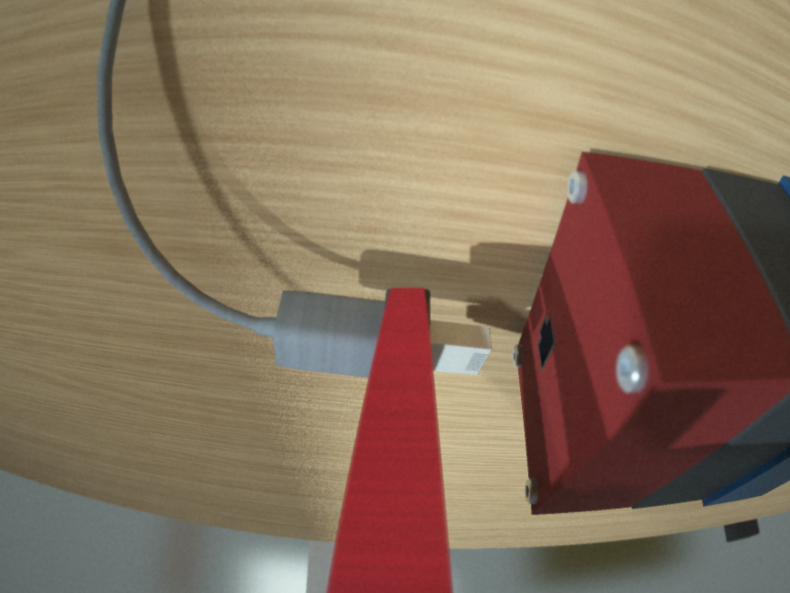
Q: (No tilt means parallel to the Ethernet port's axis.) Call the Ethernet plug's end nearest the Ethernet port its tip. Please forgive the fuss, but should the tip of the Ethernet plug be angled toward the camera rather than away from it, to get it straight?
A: Yes
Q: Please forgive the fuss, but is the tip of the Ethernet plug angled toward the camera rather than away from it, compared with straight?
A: No
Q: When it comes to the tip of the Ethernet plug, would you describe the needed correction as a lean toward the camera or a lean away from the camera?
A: Toward
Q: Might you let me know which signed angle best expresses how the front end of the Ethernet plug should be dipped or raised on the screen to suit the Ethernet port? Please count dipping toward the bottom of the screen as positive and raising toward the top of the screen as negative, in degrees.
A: -4°
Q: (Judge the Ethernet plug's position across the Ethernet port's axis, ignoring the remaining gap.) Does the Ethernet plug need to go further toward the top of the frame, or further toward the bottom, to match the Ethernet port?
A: Further toward the top
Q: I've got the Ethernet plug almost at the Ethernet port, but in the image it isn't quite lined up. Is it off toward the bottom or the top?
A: bottom
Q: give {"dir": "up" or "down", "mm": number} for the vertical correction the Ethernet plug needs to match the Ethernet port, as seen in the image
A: {"dir": "up", "mm": 2.2}
